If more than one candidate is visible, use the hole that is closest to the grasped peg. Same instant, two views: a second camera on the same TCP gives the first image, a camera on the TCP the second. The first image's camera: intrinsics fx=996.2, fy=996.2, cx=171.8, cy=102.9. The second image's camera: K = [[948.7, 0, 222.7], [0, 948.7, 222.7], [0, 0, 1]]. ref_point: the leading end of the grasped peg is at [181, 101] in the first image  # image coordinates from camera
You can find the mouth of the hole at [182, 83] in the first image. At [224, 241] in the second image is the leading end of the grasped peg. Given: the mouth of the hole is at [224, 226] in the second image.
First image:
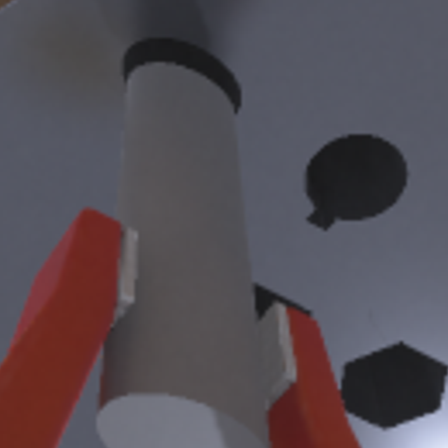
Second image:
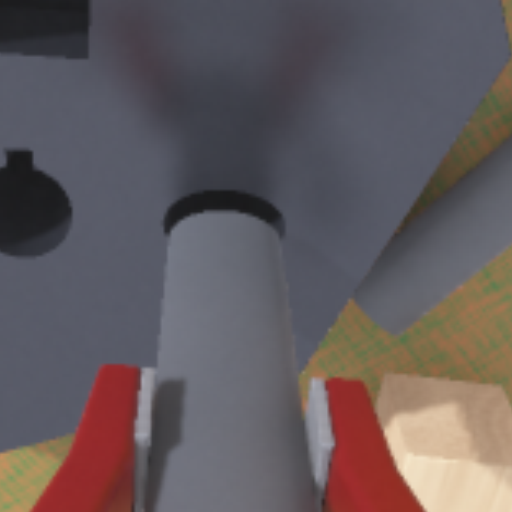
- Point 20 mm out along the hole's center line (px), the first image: [182, 133]
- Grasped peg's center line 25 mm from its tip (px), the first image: [182, 171]
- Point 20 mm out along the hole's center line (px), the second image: [225, 273]
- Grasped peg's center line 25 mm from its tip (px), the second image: [226, 305]
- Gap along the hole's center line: 7 mm
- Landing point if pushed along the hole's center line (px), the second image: [224, 225]
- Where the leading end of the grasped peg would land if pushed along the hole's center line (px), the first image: [181, 84]
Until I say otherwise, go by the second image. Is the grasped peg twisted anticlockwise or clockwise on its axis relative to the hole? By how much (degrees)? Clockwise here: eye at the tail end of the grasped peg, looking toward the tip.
0°
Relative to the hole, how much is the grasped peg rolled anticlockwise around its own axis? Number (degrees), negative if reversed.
0
